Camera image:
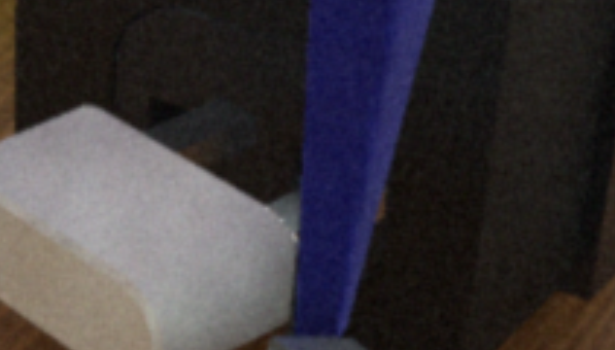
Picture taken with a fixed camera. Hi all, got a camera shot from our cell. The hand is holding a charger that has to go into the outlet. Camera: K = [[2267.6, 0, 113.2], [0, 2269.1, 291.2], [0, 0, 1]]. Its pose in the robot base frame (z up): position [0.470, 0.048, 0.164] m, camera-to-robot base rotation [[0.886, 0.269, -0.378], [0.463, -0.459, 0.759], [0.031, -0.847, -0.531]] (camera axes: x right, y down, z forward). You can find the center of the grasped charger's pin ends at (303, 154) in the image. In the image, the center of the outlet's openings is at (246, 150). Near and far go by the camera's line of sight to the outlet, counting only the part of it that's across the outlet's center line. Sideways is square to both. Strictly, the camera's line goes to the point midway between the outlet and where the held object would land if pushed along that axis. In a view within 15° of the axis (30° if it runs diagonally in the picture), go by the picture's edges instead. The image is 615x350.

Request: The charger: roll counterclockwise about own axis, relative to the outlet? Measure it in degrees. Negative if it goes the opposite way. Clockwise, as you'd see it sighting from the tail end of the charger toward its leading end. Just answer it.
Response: 0.3
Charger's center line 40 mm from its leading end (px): (43, 275)

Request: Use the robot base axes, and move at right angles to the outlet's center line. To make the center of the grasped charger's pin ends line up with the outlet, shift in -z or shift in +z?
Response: -z

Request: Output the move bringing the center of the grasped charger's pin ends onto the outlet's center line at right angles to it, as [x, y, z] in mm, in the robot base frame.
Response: [-12.8, 1.6, -7.5]
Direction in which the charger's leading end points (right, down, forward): [0.77, -0.37, 0.52]
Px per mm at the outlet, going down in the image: 7.8

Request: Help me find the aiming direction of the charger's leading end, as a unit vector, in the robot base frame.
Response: [0.38, 0.92, 0.06]

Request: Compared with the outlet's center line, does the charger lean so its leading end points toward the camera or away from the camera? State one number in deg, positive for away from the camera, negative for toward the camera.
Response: -13.0
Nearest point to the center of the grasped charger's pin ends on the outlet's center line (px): (209, 176)
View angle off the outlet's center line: 40.2°

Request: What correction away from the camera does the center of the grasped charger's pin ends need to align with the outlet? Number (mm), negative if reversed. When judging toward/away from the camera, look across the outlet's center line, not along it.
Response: 14

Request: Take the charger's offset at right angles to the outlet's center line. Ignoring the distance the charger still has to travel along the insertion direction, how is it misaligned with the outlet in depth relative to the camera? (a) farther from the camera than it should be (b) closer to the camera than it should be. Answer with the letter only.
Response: b
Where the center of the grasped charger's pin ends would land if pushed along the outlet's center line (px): (339, 127)
